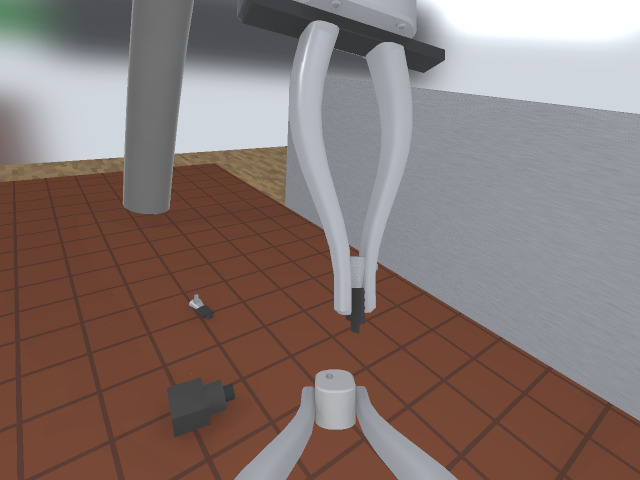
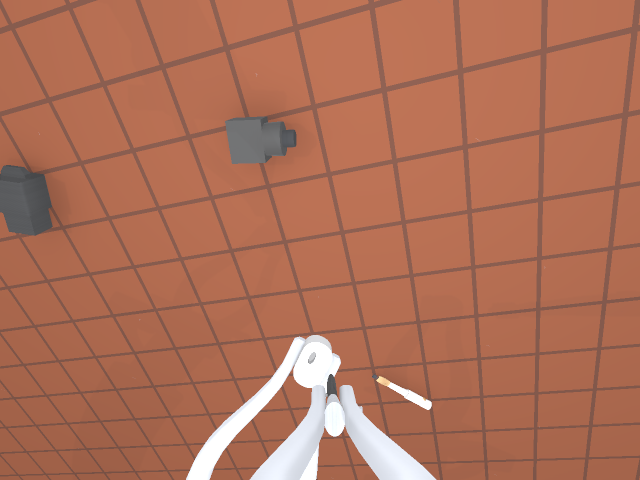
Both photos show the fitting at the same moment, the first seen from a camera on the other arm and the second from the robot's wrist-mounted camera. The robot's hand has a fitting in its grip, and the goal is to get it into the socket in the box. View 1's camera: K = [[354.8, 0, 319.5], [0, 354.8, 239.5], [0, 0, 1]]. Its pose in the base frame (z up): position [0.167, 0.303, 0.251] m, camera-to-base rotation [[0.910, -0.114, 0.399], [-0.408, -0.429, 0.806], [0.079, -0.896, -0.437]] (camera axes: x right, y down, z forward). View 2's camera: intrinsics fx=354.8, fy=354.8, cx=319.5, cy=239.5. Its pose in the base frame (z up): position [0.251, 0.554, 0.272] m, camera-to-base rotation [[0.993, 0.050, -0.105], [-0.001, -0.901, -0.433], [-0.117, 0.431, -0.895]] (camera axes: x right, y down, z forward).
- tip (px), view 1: (354, 331)
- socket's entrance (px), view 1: (329, 376)
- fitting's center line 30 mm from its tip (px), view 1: (354, 266)
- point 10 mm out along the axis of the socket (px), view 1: (329, 354)
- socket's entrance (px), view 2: (312, 358)
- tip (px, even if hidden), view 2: (331, 384)
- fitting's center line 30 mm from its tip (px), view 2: (333, 413)
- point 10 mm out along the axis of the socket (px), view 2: (311, 364)
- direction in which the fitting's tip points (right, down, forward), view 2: [-0.01, 0.01, 1.00]
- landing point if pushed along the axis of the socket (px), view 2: (329, 369)
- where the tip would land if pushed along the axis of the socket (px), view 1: (355, 377)
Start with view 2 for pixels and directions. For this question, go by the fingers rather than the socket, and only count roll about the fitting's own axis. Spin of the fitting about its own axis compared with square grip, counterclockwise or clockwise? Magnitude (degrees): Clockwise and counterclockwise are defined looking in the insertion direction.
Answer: counterclockwise, 2 degrees
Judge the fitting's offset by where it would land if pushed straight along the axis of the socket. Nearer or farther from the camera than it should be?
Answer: farther
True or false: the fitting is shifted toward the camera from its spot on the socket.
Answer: False
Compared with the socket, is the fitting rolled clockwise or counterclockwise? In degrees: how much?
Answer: counterclockwise, 28 degrees
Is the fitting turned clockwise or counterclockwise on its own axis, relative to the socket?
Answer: counterclockwise
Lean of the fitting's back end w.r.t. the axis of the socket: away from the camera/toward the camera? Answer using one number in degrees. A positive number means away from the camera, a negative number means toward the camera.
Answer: 0
